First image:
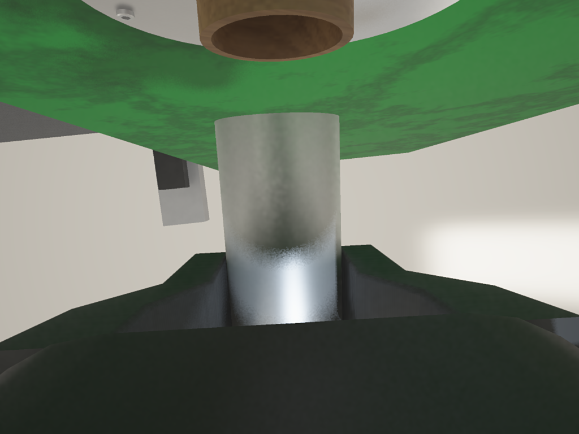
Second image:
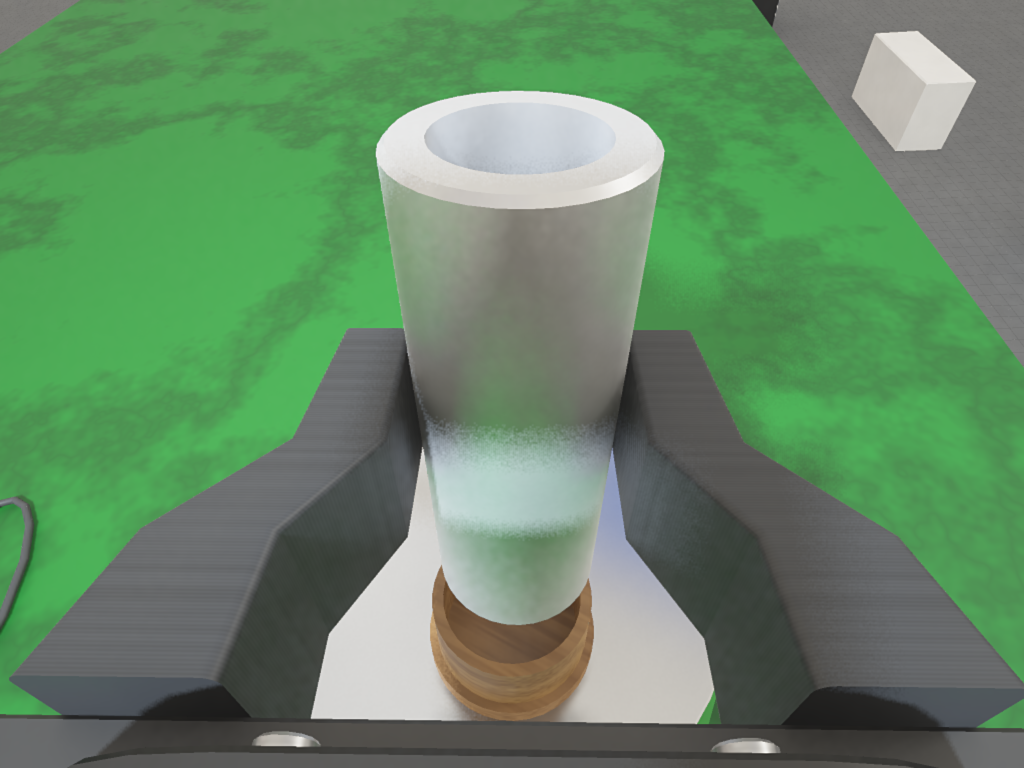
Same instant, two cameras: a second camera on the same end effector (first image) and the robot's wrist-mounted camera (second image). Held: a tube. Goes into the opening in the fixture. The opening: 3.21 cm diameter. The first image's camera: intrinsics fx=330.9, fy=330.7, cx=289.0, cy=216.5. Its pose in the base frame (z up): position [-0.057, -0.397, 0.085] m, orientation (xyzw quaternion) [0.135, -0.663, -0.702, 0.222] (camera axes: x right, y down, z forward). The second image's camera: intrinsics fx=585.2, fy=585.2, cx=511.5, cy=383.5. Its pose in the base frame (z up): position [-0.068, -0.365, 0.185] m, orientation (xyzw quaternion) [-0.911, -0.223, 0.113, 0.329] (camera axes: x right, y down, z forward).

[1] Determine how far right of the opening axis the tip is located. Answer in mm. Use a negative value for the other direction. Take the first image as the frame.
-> -1.0
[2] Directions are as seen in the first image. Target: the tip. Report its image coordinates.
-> x=277, y=120
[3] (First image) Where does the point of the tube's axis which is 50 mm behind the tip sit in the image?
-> x=286, y=300
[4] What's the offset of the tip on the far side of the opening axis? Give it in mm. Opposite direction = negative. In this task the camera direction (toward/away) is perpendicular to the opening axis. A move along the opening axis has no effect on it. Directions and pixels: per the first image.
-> -0.3
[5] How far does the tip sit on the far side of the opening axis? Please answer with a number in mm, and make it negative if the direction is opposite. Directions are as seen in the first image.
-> -0.3
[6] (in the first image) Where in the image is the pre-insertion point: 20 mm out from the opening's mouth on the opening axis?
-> x=281, y=124
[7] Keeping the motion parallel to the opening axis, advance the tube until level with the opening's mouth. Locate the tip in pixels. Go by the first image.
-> x=273, y=41
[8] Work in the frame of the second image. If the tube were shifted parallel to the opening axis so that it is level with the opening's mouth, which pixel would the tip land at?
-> x=516, y=594
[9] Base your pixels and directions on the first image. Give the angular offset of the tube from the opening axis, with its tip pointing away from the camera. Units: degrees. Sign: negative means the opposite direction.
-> 0
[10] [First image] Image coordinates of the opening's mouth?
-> x=277, y=41
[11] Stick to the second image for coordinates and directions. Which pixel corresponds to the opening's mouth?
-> x=511, y=593
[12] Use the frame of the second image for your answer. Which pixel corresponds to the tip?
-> x=516, y=551
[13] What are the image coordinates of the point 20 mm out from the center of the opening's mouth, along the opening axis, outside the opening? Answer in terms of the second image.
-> x=512, y=547
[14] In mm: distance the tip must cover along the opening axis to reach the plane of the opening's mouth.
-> 18.9 mm
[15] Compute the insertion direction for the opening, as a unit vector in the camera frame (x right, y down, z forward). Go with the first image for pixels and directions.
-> [-0.04, -0.98, -0.19]
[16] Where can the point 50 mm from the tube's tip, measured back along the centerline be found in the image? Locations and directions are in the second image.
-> x=517, y=377
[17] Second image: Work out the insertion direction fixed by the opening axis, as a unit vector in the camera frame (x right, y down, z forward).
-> [0.00, 0.73, 0.68]
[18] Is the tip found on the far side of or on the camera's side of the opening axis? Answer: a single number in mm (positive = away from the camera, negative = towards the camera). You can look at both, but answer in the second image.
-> -0.3
